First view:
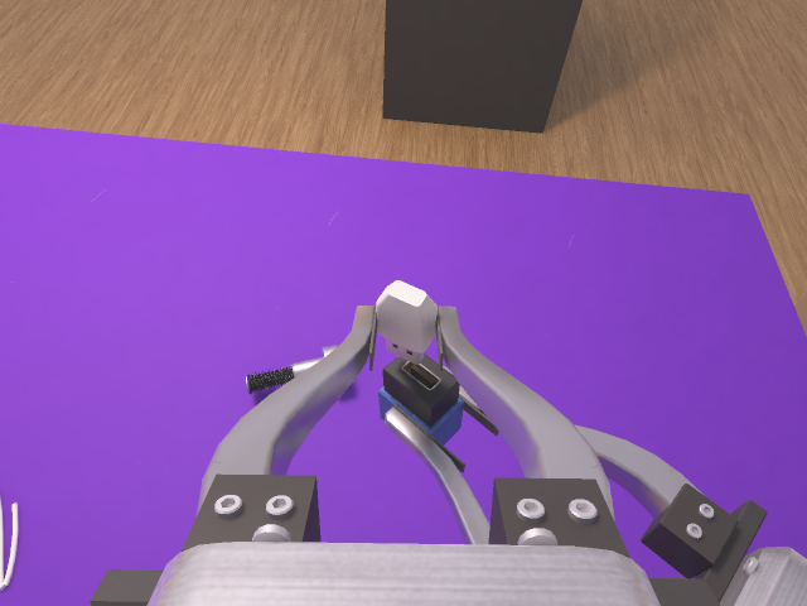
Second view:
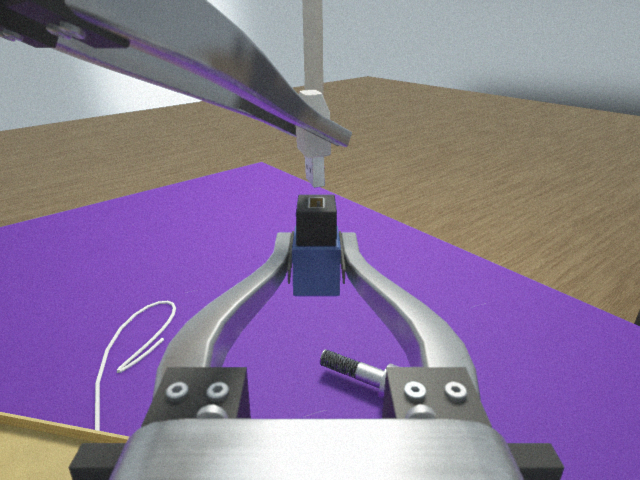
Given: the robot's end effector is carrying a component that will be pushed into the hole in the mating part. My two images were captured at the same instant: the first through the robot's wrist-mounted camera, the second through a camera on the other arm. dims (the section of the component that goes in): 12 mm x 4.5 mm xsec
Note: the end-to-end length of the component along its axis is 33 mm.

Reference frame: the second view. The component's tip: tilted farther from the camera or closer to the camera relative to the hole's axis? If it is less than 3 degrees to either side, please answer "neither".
Farther
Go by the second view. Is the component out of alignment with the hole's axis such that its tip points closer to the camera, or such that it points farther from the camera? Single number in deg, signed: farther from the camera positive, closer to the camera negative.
5
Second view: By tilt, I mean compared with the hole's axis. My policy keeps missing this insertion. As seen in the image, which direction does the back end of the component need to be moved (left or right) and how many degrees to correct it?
Right, 3 degrees
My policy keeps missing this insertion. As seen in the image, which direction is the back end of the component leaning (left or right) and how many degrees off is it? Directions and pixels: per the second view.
Left, 3 degrees
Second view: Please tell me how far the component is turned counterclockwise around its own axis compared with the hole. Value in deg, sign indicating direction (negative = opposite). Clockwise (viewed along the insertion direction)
15
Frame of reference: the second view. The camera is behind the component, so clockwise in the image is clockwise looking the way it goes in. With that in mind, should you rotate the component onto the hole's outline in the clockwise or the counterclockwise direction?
Rotate it in the clockwise direction.
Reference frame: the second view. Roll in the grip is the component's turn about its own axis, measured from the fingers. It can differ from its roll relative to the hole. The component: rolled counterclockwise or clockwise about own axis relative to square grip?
Clockwise
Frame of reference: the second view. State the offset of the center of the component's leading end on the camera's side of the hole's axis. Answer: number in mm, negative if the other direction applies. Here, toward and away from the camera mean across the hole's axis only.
-6.7
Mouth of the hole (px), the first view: [421, 374]
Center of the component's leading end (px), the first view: [405, 353]
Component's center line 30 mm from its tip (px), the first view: [406, 299]
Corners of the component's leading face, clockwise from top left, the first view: [392, 340], [424, 355], [418, 366], [386, 350]
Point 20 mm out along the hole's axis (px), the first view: [421, 337]
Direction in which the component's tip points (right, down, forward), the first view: [-0.01, 0.59, 0.81]
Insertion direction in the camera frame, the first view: [0.02, 0.66, 0.75]
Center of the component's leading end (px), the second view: [315, 182]
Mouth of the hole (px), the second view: [316, 202]
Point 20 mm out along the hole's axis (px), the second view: [316, 148]
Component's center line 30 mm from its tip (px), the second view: [311, 101]
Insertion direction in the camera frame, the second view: [0.00, 0.93, 0.37]
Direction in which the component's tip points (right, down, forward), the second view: [0.05, 0.89, 0.45]
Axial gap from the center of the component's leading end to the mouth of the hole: 6.0 mm
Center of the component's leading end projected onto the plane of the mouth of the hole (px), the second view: [315, 197]
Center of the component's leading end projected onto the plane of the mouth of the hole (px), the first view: [405, 363]
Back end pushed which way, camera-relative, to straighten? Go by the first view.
Away from the camera.
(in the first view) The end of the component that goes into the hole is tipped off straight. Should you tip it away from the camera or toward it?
toward
